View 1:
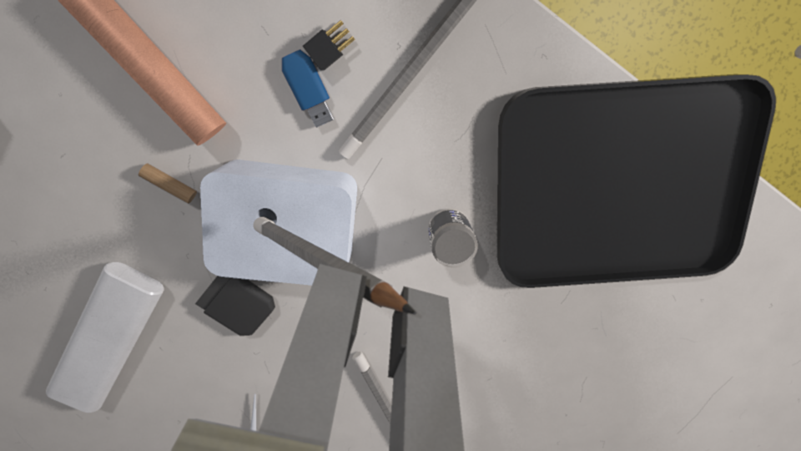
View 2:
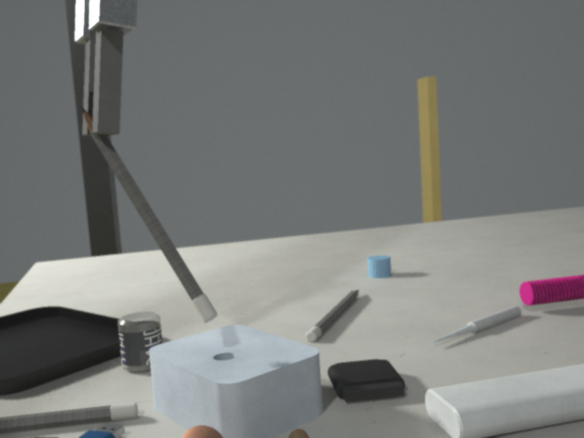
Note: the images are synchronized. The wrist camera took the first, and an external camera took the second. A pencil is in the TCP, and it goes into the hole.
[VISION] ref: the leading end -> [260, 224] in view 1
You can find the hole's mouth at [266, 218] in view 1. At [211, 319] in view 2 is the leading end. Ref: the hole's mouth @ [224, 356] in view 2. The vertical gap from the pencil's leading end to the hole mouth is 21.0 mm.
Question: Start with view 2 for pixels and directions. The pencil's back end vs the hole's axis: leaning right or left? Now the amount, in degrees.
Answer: Left, 27 degrees

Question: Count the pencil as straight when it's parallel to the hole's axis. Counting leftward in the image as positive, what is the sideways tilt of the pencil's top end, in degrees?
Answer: 27°

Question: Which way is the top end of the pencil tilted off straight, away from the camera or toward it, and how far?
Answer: Away from the camera, 22 degrees

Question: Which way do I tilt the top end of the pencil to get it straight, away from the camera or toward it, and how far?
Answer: Toward the camera, 22 degrees

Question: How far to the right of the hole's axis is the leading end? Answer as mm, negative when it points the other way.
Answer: -5.2

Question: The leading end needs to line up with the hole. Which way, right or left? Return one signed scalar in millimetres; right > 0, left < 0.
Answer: 5.2
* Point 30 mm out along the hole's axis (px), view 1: [249, 237]
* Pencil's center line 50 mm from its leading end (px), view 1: [292, 242]
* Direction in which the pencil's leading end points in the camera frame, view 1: [-0.57, -0.16, 0.81]
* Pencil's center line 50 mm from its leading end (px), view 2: [164, 242]
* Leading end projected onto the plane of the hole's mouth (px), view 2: [214, 357]
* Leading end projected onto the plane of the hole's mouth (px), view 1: [271, 211]

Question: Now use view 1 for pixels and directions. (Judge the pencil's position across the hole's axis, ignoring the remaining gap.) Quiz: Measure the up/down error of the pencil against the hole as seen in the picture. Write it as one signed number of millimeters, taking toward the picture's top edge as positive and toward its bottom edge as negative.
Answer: +3.8 mm

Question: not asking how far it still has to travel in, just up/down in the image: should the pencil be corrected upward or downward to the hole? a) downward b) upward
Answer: a
